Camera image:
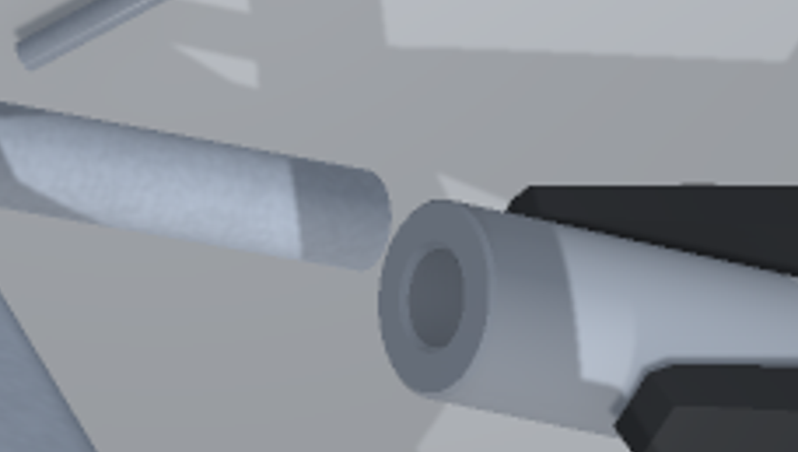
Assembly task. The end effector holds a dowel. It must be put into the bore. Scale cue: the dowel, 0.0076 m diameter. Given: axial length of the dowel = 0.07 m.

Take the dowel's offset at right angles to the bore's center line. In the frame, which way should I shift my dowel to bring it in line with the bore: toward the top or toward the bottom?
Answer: bottom

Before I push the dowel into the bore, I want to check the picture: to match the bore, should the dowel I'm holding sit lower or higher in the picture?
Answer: lower

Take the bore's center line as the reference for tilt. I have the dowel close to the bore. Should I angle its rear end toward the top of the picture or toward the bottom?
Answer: Top

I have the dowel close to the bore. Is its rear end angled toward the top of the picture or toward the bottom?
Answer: Bottom

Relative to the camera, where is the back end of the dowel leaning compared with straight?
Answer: Toward the camera

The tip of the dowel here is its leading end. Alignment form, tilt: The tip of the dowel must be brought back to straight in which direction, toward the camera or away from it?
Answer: The tip must be brought back 2° toward the camera.

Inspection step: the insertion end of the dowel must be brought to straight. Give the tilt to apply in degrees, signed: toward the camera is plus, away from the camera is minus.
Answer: 2°

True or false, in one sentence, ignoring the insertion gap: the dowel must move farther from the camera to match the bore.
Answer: True, it must move farther from the camera.

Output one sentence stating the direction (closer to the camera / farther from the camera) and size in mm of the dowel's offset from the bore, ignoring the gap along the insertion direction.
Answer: The dowel is 8.8 mm closer to the camera.

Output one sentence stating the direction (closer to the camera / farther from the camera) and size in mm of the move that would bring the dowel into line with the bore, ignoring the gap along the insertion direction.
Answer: Move it 8.8 mm farther from the camera.
